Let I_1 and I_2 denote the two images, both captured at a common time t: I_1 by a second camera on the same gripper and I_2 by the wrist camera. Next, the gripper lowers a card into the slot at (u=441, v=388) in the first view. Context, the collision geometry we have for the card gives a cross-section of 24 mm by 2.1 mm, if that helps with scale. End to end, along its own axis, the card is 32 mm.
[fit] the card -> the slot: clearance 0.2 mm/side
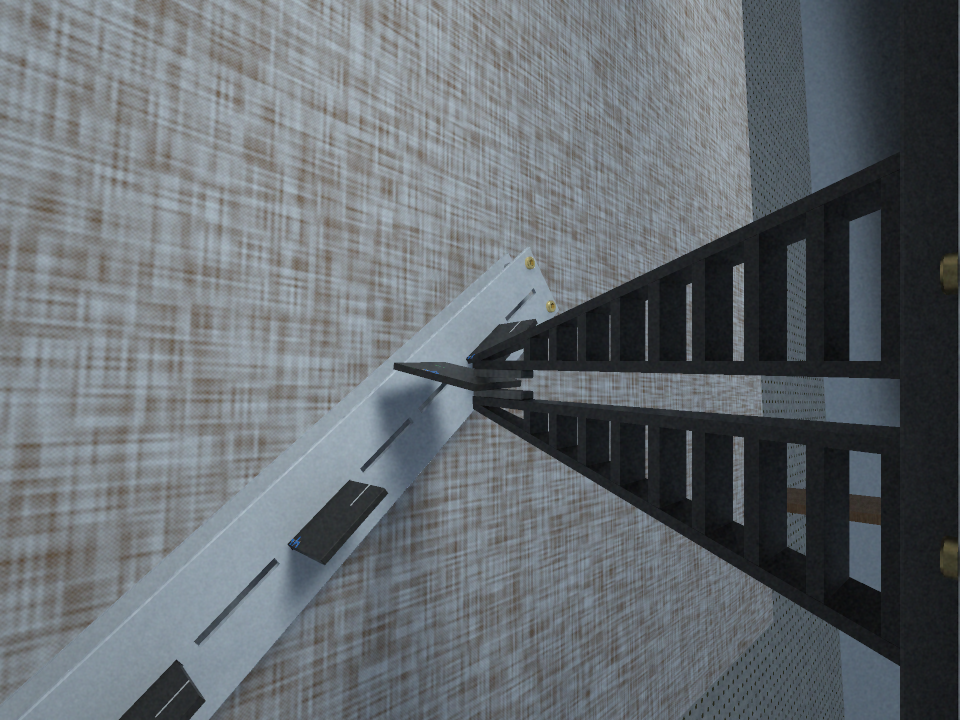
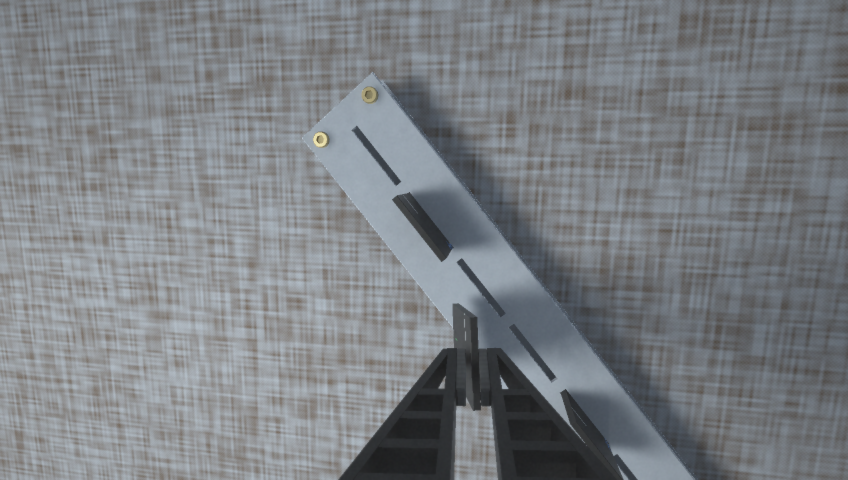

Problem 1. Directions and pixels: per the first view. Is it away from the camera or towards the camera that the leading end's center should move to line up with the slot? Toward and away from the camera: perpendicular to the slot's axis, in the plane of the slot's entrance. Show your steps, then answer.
The first view: leading end at [419, 365], slot at [441, 388]
The second view: leading end at [456, 339], slot at [481, 287]
Let g be the gap along the axis, d the offset away from the first view's camera, and s the offset downward in the first view
s ≈ -8.6 mm
In the first view it looks -6.7 mm out along the axis: 0.64 g + 0.77 d + 0.03 s = -6.7
In the second view it looks 18.0 mm out along the axis: 0.26 g - 0.95 d - 0.16 s = 18.0
Solving: g = 8.3 mm, d = -15.2 mm
Answer: Away

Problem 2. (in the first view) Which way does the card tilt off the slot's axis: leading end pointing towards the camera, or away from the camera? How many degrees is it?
Towards, 10°

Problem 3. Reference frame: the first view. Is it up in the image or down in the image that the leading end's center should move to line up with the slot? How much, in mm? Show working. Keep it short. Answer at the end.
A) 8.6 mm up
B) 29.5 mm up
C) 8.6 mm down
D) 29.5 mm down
Leading end at [419, 365], slot at [441, 388]
Gap along the axis ≈ 8.3 mm
Pushed straight in, it lands at [405, 366]
Its miss has a component of 24.4 px up in the image
Scale that way ≈ 2.85 px/mm
Offset = 24.4 / 2.85 = 8.6 mm
Answer: C

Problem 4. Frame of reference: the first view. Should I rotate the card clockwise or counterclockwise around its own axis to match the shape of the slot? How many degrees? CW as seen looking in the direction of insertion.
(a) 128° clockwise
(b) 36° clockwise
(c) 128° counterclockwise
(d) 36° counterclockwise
d
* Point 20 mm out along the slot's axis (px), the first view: [479, 387]
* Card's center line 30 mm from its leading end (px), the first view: [494, 384]
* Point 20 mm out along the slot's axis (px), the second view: [478, 305]
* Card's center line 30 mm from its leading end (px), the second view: [473, 362]
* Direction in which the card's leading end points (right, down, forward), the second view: [-0.07, 0.03, 1.00]
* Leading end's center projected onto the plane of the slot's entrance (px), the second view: [458, 330]

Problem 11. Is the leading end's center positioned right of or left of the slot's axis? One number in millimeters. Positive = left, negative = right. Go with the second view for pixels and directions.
4.9

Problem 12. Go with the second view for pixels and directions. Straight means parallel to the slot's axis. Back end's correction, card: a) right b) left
b

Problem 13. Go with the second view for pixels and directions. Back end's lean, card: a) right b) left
a
